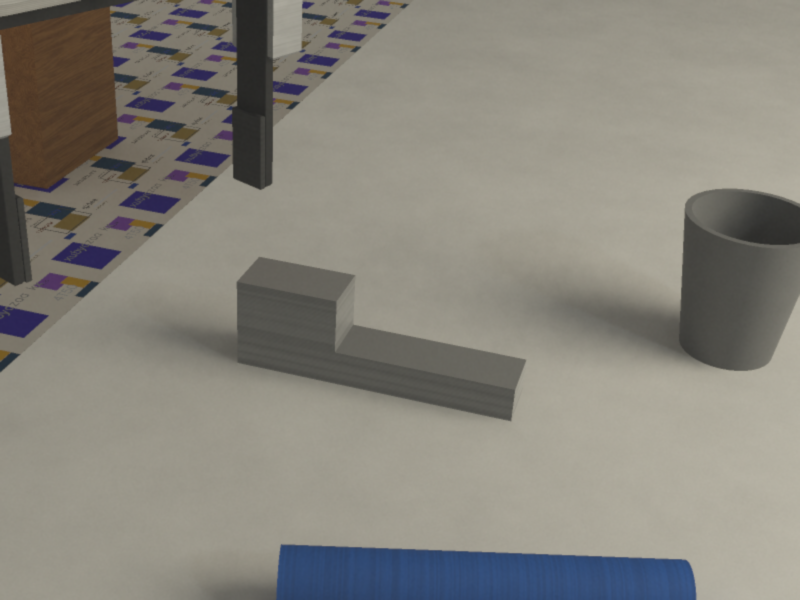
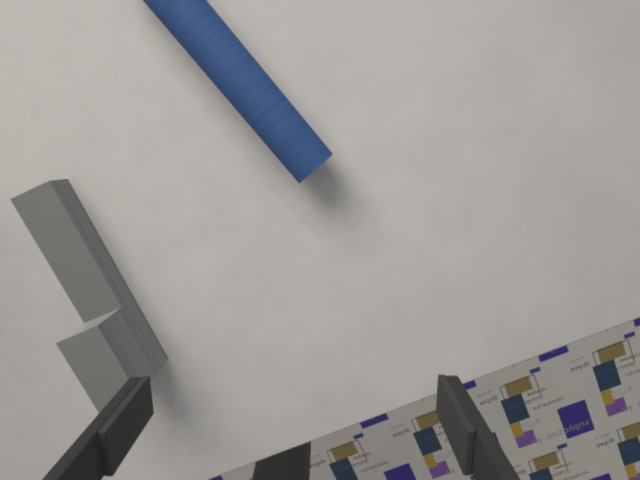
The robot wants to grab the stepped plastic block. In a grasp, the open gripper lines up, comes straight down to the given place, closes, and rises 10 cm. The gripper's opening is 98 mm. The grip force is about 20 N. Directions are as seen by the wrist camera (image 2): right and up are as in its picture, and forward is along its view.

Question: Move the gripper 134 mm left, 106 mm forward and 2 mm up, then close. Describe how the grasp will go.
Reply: It's held firmly, and lifts cleanly.

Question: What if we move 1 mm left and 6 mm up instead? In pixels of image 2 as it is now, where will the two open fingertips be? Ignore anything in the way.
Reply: (150, 375) and (435, 374)

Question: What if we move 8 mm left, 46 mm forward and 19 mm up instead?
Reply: (176, 315) and (388, 313)
